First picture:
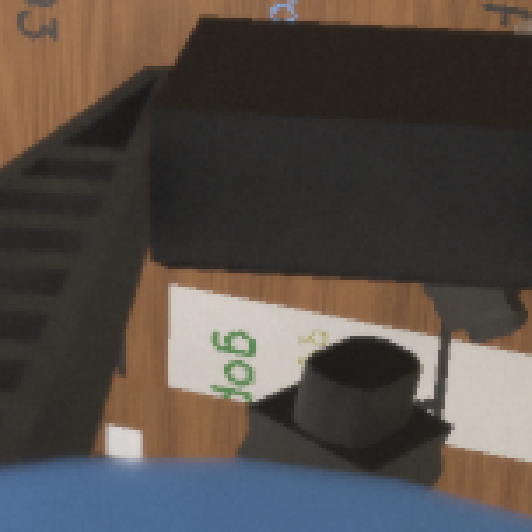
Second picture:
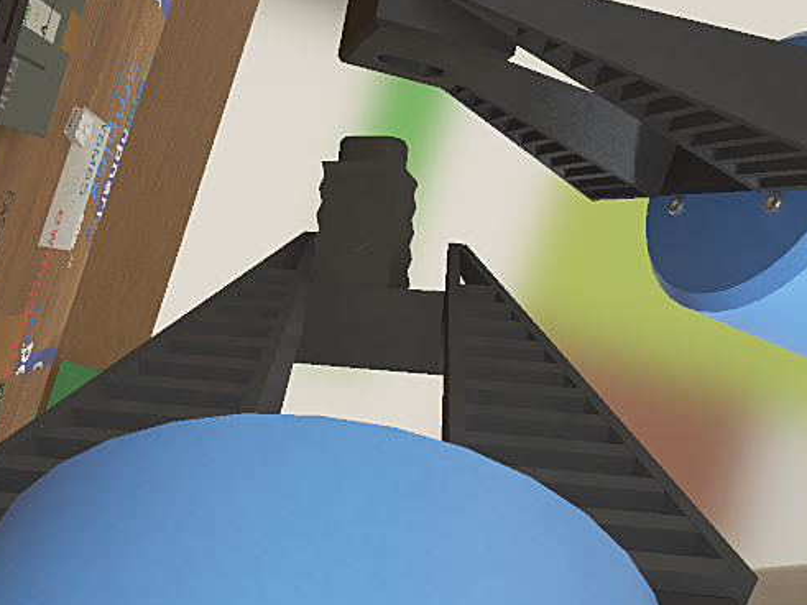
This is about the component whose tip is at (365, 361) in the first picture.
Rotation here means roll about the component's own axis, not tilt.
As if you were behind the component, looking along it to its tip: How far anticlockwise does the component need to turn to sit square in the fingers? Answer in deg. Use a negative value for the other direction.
-13.6

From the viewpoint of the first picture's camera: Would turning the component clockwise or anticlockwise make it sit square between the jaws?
Anticlockwise

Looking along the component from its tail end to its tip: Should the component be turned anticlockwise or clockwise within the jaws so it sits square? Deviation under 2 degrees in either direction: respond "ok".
Clockwise

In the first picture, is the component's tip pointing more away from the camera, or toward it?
Toward
